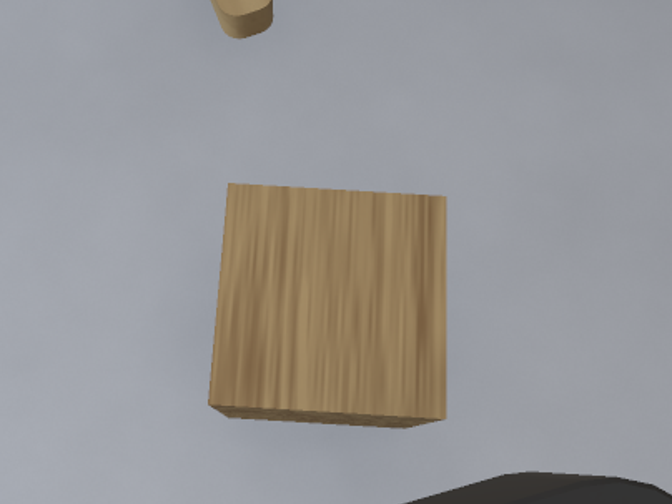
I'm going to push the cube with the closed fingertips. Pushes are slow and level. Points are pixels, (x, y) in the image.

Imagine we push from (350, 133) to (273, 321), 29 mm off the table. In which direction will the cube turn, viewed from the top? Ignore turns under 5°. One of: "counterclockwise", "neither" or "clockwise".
counterclockwise
